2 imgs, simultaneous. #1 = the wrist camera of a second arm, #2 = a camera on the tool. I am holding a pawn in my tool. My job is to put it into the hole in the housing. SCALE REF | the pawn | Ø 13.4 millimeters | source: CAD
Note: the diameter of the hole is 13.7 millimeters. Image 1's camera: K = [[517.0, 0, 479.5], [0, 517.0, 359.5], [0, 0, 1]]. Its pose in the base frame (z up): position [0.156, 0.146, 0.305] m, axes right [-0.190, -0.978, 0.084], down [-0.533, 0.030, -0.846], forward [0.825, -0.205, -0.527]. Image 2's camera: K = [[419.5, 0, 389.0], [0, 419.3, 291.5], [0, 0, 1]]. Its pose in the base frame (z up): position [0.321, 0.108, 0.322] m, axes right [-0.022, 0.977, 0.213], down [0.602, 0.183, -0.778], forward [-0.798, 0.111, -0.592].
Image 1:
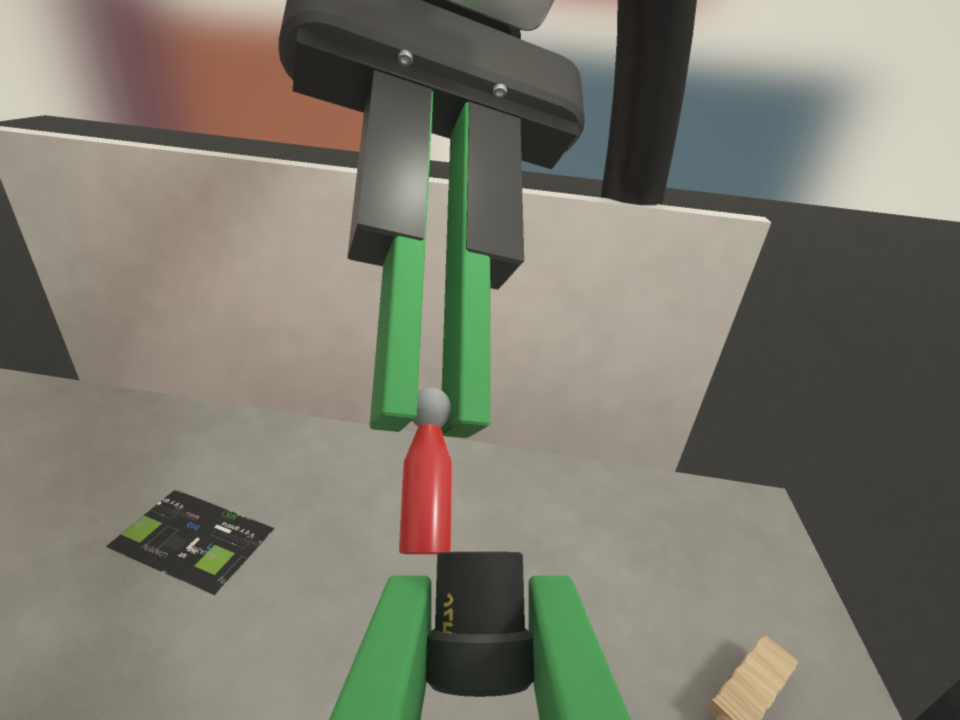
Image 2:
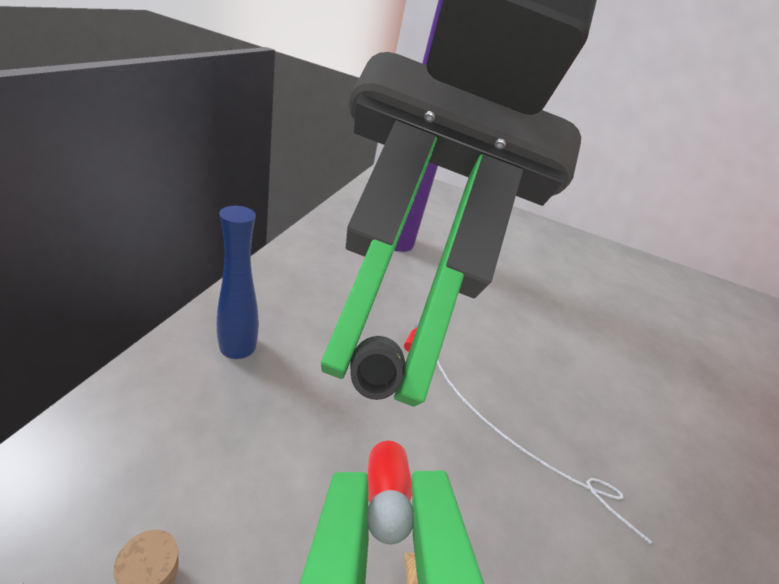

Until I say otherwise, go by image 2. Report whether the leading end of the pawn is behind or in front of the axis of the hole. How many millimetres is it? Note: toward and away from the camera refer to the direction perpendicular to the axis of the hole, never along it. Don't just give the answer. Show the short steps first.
Image 2: leading end at (388, 459), hole at (376, 373)
Image 1: leading end at (424, 553), hole at (479, 552)
Let g be the gap along the axis, d the offset away from image 2's camera, and s the offset to the right in image 2
s ≈ 5.0 mm
In image 2 it looks 28.2 mm out along the axis: 0.2 g + 0.98 d - 0.08 s = 28.2
In image 1 it looks -0.3 mm out along the axis: 1.0 g - 0.02 d + 0.01 s = -0.3
Solving: g = 0.2 mm, d = 29.1 mm
=> 29.1 mm behind
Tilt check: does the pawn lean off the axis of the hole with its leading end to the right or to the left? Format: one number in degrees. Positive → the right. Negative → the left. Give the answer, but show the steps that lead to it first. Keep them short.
Leading end at (388, 459)
30 mm back along its center line: (389, 500)
If it were straight, that would be at (388, 504)
The difference has a component of 1.4 px to the right
At about 3.7 px/mm, that's 1.4 / 3.7 = 0.4 mm
Its tail end leans asin(0.4 / 30) = 1° that way, so its leading end points to the left
=> -1
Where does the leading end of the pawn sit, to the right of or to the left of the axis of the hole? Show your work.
Leading end at (388, 459), hole at (376, 373)
Gap along the axis ≈ 0.3 mm
Pushed straight in, it lands at (388, 459)
Its miss has a component of 14.5 px to the right
Scale that way ≈ 2.92 px/mm
Offset = 14.5 / 2.92 = 5.0 mm
=> Right
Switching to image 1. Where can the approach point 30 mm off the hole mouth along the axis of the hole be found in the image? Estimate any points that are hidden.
(479, 414)
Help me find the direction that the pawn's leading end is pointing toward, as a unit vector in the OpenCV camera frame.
[0.00, 0.94, -0.34]
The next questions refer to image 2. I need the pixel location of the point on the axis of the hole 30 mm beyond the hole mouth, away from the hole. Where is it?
(374, 396)
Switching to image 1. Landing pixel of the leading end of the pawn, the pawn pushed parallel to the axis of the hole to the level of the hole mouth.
(424, 555)
